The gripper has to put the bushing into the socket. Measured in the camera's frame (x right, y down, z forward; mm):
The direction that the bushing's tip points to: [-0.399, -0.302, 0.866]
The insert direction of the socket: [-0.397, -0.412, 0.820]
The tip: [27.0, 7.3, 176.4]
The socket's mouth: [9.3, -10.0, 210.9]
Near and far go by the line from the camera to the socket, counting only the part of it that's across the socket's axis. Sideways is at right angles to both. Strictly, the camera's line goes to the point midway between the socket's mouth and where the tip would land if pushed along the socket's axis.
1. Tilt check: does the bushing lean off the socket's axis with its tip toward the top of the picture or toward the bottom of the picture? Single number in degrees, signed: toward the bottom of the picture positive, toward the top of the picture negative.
5
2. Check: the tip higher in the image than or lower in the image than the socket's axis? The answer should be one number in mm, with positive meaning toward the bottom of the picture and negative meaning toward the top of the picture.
-1
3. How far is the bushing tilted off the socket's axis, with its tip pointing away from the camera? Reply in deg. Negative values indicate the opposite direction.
5
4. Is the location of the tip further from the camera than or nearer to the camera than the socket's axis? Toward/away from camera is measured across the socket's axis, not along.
Further
